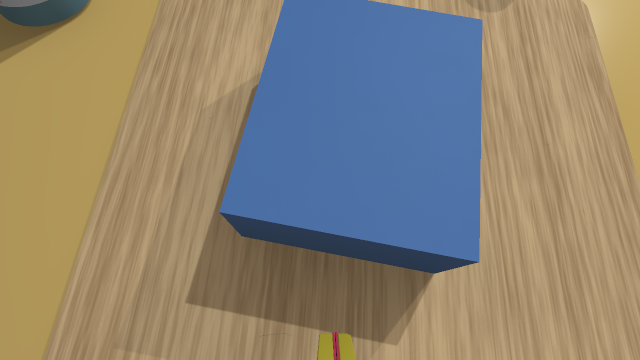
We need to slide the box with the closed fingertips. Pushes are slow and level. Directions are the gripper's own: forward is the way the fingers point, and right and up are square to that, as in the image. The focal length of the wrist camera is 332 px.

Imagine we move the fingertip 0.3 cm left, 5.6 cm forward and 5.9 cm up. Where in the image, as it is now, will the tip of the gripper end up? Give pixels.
(327, 135)

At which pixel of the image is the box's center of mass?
(360, 129)

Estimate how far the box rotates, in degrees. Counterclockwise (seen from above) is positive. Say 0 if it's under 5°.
-10
